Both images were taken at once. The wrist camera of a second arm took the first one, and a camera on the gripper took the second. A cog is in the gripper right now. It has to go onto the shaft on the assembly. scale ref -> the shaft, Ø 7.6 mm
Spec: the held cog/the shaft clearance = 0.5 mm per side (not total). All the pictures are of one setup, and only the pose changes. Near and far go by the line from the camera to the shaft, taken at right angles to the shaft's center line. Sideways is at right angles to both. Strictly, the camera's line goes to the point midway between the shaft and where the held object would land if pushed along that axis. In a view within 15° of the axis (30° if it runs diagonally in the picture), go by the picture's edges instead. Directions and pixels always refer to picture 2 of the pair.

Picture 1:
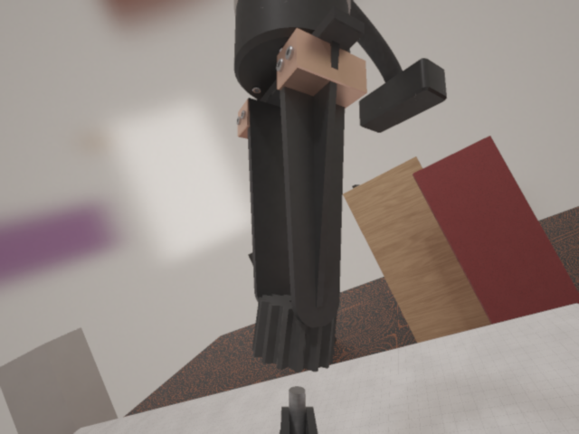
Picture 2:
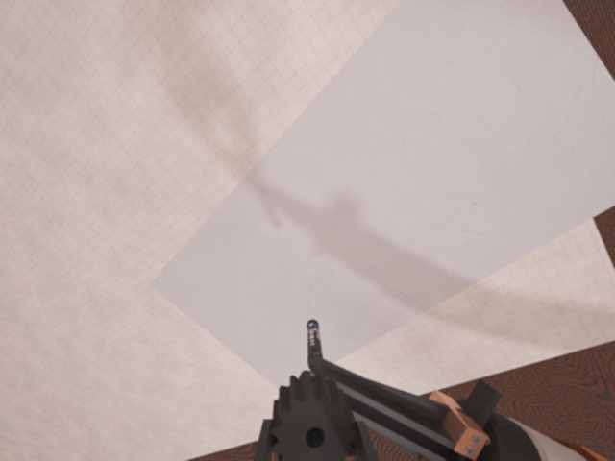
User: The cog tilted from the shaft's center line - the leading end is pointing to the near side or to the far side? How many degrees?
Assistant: Far side, 5 degrees
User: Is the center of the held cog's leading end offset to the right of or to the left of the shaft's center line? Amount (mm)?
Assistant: Left, 4.6 mm
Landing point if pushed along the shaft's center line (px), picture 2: (309, 392)

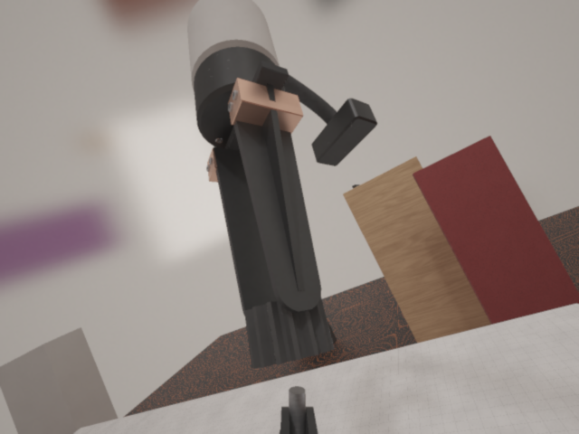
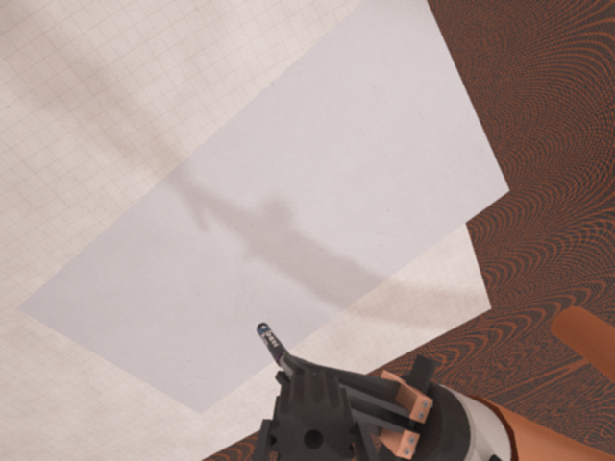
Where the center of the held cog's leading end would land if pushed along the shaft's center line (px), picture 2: (303, 391)

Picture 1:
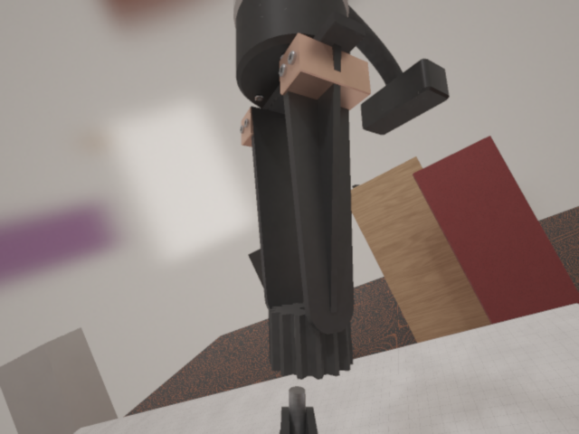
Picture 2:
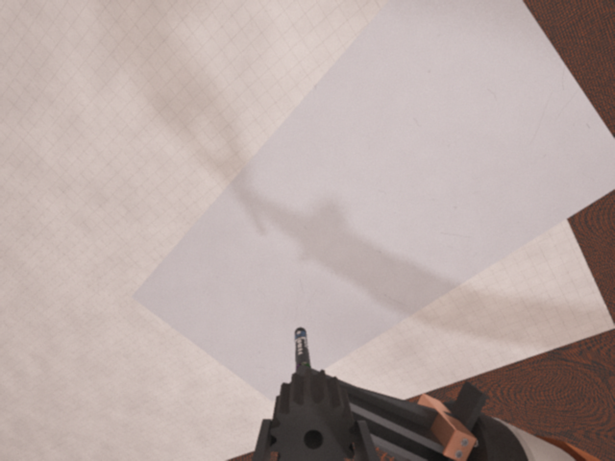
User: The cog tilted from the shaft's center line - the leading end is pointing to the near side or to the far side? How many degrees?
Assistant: Near side, 1 degree
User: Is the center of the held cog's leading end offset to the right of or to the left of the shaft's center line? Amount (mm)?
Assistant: Right, 3.0 mm
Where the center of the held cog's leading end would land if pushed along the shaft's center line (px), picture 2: (310, 392)
